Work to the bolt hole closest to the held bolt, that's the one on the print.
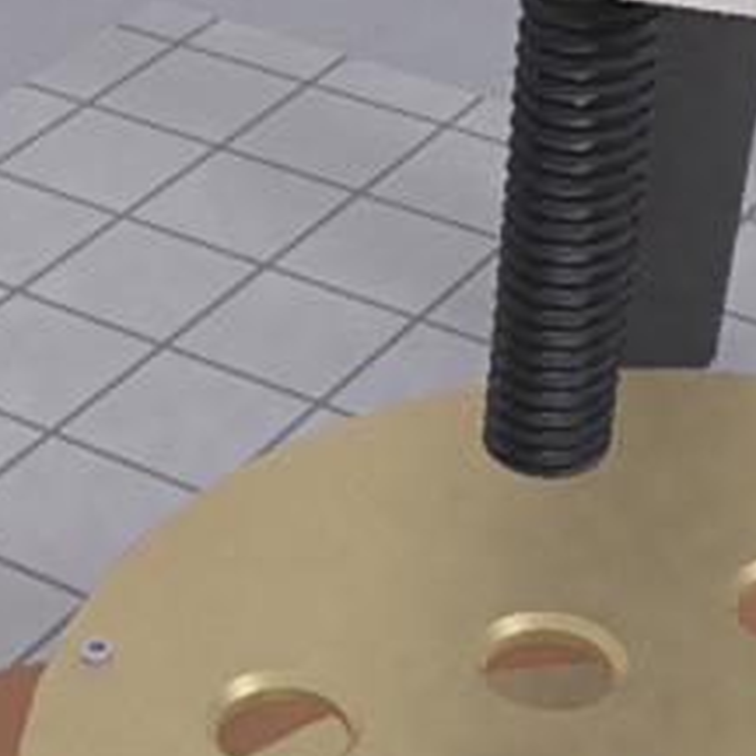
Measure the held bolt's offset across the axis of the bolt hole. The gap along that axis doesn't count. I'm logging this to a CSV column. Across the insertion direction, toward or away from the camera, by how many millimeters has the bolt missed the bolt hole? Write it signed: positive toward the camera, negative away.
-2
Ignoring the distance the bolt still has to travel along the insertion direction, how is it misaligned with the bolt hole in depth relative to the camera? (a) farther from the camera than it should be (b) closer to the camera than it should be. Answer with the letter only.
a
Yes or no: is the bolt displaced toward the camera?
No
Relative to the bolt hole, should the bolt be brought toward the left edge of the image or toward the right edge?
It should be brought toward the right edge.
